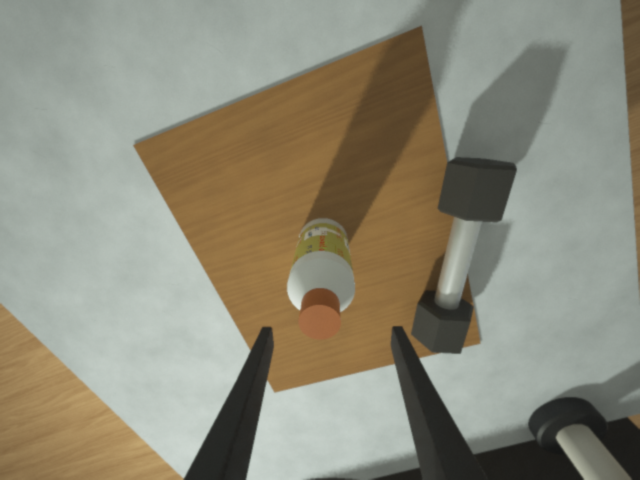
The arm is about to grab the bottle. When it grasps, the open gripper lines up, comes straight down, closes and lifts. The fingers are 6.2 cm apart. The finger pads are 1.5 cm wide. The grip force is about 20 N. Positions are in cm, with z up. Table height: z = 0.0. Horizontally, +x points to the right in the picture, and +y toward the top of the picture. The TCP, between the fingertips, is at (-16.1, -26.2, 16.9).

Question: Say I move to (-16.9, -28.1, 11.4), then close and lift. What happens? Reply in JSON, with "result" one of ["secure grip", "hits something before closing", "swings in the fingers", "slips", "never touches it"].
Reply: {"result": "secure grip"}

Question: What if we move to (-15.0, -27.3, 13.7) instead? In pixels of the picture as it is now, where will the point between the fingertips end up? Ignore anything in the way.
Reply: (348, 316)

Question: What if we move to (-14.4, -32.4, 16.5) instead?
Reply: (356, 410)
